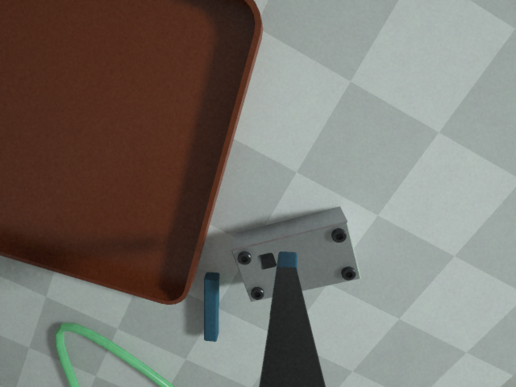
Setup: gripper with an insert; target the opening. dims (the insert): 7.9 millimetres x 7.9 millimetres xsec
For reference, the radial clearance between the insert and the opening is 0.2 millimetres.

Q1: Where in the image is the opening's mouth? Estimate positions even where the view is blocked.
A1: (266, 261)
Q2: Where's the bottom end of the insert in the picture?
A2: (287, 260)
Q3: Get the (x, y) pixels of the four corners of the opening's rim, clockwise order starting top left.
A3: (256, 255), (272, 252), (277, 266), (261, 270)
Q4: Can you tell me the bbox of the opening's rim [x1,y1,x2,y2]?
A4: [256, 252, 277, 270]
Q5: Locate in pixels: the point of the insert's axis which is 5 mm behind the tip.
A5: (287, 265)
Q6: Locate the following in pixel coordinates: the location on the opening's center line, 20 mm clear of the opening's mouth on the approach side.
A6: (264, 286)
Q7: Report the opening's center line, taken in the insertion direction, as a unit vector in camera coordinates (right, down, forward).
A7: [0.07, -0.33, 0.94]
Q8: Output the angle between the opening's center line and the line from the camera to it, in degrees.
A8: 32
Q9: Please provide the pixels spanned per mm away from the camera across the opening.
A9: 1.8
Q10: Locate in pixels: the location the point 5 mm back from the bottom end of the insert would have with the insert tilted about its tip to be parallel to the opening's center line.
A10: (287, 267)
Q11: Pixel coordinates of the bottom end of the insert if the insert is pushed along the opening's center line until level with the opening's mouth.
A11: (286, 239)
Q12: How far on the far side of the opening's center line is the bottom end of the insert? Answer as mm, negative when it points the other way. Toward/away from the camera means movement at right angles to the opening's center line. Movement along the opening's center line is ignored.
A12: -12.4
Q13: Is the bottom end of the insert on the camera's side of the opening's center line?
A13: yes
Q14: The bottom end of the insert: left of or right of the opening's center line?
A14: right
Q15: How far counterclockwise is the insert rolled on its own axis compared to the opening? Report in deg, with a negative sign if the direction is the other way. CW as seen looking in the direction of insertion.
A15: -18
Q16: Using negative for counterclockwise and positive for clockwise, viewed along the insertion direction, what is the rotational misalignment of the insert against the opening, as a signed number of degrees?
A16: +18°
